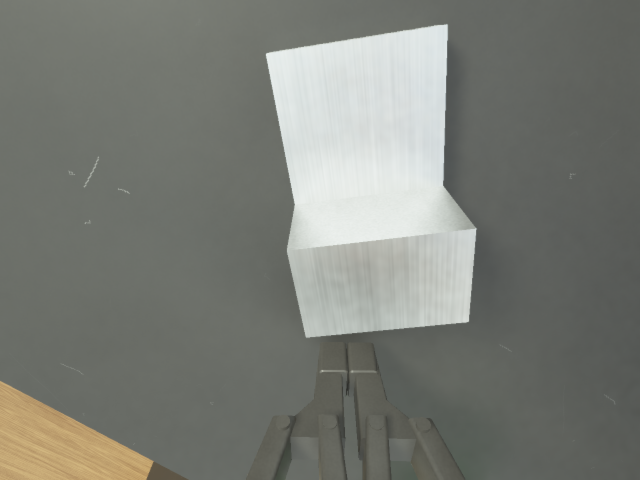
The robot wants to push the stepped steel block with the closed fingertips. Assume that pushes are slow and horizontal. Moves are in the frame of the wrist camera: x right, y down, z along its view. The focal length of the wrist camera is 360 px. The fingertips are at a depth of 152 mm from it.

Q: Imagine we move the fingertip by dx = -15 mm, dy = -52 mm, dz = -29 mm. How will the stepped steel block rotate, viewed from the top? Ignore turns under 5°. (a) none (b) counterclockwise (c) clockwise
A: c

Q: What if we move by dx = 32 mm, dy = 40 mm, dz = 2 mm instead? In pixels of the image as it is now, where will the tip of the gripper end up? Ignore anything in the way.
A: [421, 446]

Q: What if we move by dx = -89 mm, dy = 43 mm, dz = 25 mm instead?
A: [160, 426]
